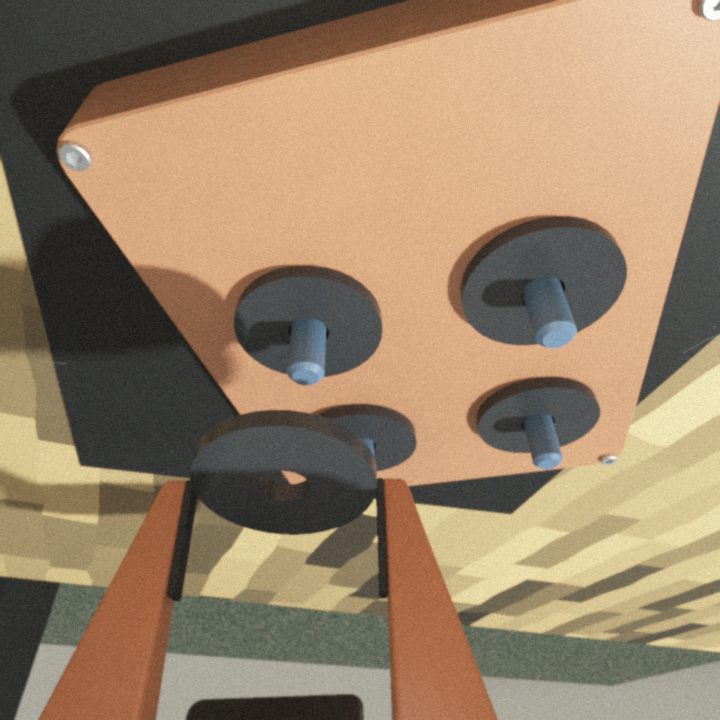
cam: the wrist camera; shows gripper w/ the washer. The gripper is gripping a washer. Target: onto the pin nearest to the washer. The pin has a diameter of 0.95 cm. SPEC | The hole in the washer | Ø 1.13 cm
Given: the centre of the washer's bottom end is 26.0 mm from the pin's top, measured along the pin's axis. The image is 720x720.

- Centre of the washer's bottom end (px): (286, 469)
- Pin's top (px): (305, 377)
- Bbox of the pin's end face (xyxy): [292, 369, 318, 385]
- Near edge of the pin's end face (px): (306, 369)
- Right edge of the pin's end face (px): (318, 378)
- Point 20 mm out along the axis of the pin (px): (300, 445)
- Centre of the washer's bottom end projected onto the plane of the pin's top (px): (294, 378)
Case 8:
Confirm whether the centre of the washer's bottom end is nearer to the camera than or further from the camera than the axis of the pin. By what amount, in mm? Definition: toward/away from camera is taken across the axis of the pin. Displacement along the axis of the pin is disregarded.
0 mm
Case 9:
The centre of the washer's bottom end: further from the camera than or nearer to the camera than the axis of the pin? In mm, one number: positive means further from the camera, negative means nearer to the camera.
0
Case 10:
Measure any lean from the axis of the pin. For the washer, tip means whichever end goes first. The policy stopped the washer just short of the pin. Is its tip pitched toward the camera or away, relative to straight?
Its tip is pitched away from the camera.
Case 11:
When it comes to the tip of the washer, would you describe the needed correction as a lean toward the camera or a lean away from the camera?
Toward
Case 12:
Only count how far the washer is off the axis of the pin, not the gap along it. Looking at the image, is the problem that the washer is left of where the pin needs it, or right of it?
It's left of it.
